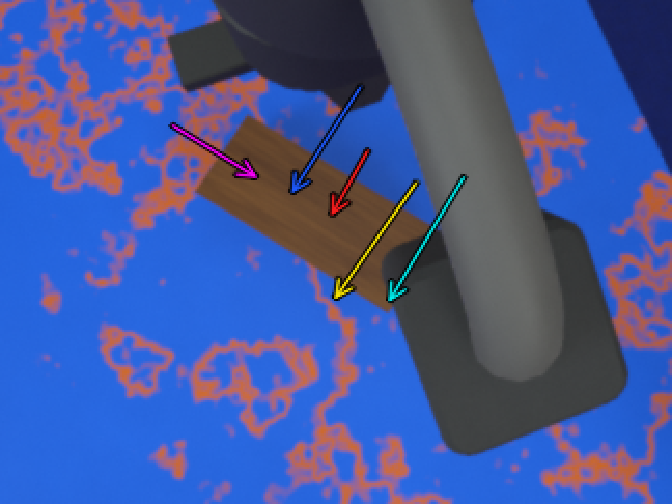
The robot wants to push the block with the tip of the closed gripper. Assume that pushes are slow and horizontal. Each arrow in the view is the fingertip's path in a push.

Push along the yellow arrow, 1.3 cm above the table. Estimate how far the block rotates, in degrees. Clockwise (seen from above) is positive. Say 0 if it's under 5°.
51
